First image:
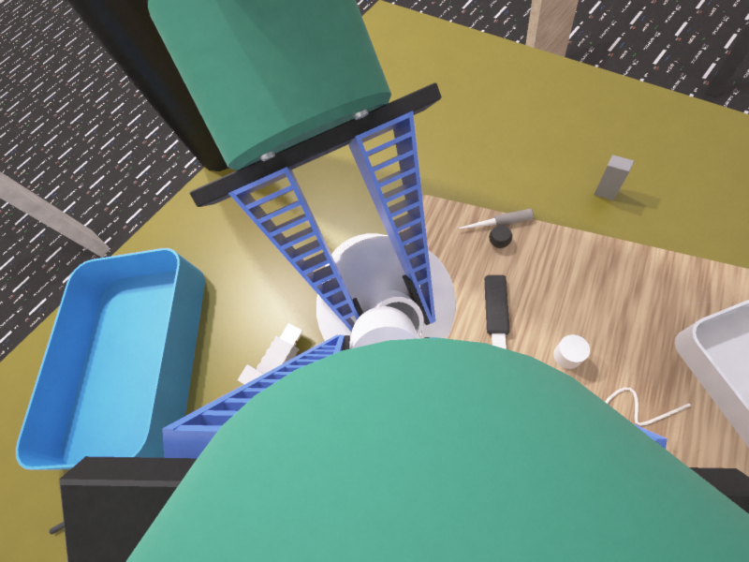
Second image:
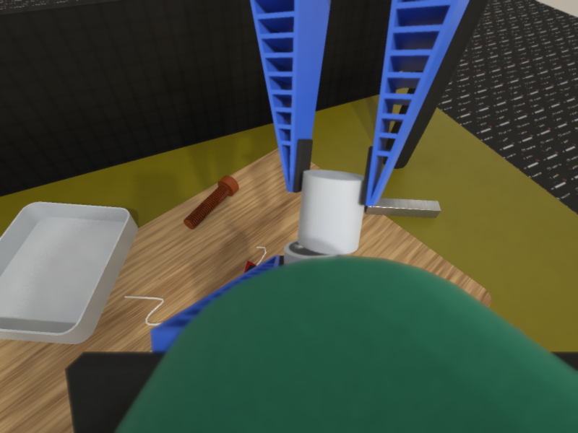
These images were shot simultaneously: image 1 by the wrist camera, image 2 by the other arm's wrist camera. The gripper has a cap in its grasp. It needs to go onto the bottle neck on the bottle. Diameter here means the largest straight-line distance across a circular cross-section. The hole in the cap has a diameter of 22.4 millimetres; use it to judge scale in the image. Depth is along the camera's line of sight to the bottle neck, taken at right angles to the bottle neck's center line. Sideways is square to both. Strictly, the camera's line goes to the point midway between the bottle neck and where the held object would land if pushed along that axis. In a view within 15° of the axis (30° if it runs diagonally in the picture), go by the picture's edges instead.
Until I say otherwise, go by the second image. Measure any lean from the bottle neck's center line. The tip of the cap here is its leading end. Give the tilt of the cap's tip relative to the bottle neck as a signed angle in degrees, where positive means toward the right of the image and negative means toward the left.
-4°
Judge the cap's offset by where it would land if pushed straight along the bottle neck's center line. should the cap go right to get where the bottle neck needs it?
no
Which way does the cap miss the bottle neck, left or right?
right
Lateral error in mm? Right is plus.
7.0 mm
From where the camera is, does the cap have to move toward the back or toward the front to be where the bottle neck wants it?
front
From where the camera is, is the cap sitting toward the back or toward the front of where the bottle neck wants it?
back
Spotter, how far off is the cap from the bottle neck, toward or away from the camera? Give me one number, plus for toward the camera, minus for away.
-3.3 mm
